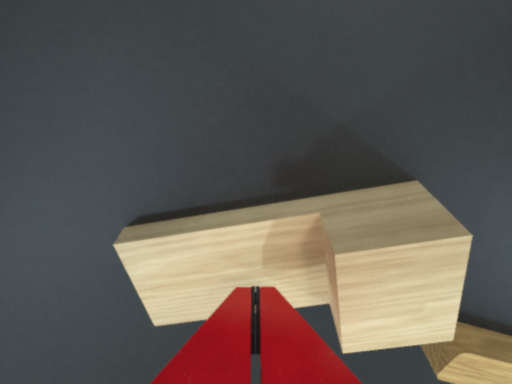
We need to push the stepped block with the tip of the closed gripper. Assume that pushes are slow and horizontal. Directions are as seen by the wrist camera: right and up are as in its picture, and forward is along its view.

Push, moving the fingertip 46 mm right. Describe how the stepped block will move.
It slides along with almost no turn.

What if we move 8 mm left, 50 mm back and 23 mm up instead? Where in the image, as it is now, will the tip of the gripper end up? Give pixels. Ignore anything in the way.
(226, 270)
